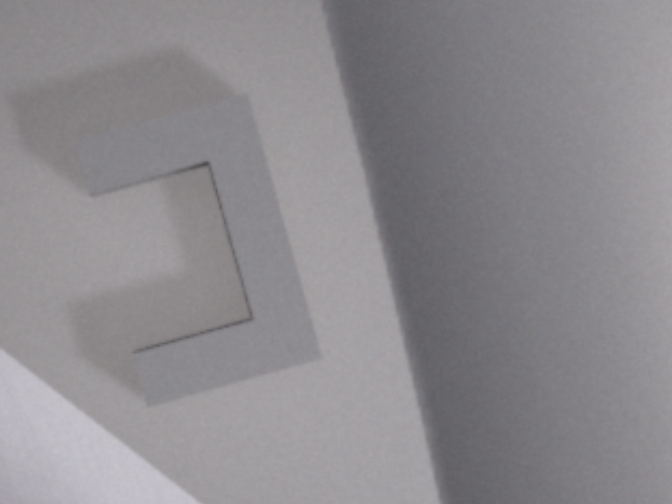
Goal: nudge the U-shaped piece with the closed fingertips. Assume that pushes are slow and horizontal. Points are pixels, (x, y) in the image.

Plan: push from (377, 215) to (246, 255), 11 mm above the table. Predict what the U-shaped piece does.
It slides, and turns clockwise by about 15° (seen from above).
